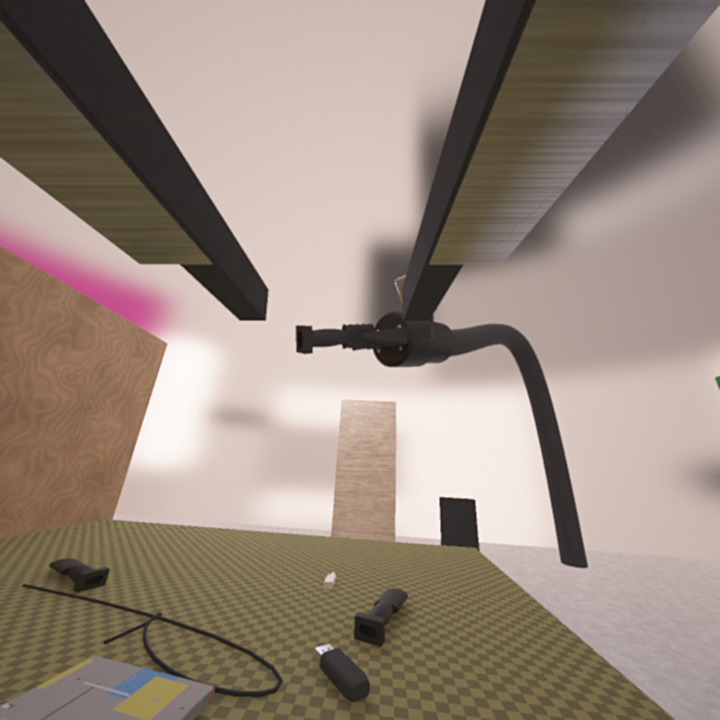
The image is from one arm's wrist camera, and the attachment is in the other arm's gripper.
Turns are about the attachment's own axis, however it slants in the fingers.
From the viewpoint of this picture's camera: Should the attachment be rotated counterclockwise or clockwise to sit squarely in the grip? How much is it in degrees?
12° counterclockwise
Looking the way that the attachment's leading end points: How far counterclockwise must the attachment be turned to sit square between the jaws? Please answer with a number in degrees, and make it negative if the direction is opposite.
-12
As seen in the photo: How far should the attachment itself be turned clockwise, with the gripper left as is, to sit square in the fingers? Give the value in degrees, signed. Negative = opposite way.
-12
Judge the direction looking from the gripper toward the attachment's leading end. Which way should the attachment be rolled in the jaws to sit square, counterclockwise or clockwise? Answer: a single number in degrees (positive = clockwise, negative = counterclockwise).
12
